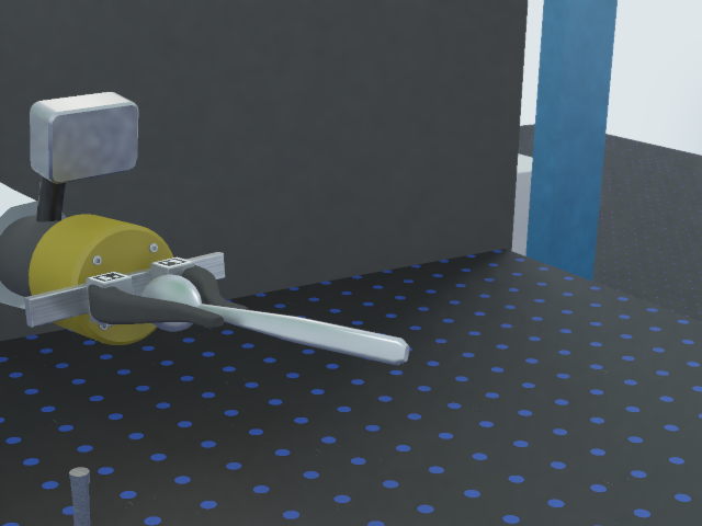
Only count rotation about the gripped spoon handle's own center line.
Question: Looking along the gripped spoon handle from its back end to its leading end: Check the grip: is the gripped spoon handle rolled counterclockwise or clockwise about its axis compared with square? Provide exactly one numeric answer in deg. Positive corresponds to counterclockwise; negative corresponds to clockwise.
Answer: +19.2
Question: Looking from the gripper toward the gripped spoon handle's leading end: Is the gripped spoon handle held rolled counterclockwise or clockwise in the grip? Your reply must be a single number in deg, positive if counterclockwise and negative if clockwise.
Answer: +19.2
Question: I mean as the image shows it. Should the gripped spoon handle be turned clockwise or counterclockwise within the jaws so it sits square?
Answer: Counterclockwise
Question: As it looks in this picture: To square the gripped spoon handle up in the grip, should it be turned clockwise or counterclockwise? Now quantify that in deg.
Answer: Counterclockwise, 19.2°
